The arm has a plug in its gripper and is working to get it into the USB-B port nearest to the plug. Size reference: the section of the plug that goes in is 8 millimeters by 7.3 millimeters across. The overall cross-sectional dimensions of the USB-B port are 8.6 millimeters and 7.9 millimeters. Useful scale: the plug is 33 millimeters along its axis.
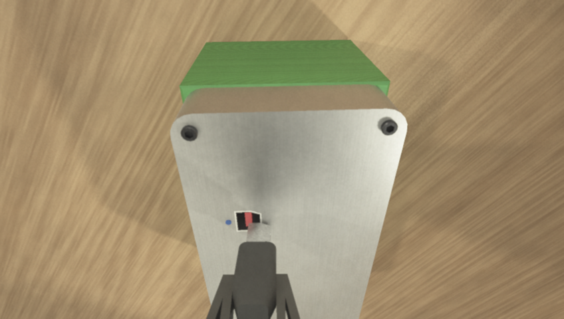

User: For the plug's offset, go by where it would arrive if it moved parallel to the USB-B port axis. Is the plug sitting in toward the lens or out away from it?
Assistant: out
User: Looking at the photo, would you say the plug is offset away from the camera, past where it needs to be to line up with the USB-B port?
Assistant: Yes
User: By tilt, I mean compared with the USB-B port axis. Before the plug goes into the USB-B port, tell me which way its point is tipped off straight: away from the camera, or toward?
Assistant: Away
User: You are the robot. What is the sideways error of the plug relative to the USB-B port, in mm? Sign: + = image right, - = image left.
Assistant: +4 mm
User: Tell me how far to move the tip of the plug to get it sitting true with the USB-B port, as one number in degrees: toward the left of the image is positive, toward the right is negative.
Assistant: 2.7°
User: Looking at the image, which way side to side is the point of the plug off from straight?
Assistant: Right
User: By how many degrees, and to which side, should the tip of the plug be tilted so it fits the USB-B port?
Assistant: 2.7° to the left
